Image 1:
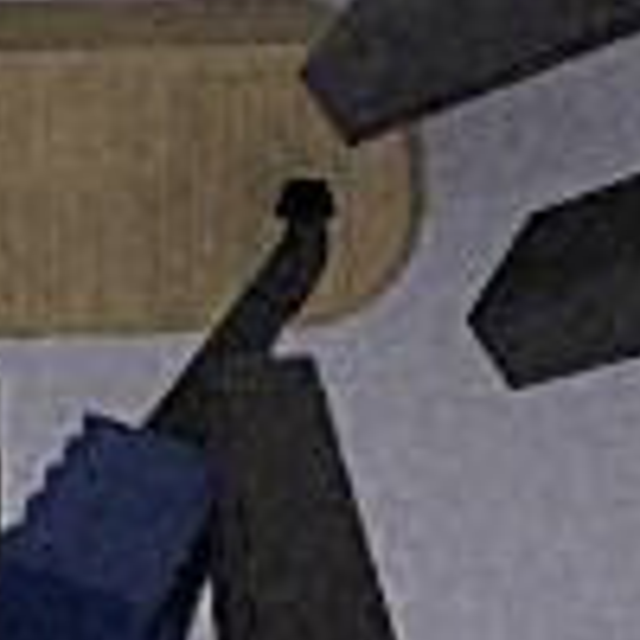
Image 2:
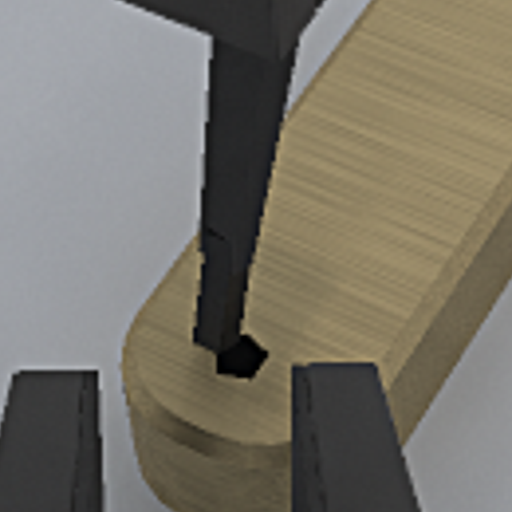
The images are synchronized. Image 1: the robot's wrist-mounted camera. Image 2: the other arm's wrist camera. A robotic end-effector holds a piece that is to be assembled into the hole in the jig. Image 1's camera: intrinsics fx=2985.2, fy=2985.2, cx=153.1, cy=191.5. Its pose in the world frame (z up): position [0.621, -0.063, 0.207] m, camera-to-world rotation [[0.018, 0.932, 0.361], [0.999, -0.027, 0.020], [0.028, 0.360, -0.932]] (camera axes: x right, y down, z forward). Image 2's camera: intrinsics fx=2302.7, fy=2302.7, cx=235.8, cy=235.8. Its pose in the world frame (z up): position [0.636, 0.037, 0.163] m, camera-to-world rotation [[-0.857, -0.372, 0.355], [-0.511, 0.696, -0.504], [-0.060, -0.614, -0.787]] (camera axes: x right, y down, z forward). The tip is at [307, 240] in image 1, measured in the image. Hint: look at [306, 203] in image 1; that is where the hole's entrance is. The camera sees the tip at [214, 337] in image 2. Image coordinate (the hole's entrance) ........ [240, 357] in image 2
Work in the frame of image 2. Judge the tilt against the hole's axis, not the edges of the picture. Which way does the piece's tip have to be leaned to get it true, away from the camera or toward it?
Away
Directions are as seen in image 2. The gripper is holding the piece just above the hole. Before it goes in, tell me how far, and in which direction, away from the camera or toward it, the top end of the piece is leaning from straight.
13 degrees, away from the camera
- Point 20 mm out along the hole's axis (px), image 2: [224, 199]
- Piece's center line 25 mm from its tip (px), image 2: [249, 79]
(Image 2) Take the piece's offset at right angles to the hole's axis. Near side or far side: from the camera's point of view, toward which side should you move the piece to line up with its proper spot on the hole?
Near side
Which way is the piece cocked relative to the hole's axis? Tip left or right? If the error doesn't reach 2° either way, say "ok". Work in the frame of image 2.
Left
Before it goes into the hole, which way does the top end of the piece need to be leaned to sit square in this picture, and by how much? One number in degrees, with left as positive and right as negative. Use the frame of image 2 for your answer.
11°
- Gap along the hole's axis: 1.2 mm
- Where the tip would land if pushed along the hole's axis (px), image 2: [215, 346]
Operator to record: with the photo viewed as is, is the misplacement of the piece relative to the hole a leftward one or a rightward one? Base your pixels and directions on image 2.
Leftward
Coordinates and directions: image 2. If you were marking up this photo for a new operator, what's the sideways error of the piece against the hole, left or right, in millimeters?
Left, 1.9 mm
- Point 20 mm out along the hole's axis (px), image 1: [329, 318]
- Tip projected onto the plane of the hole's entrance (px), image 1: [306, 234]
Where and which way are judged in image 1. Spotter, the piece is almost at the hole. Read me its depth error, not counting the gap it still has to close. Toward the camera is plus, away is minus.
-2.2 mm
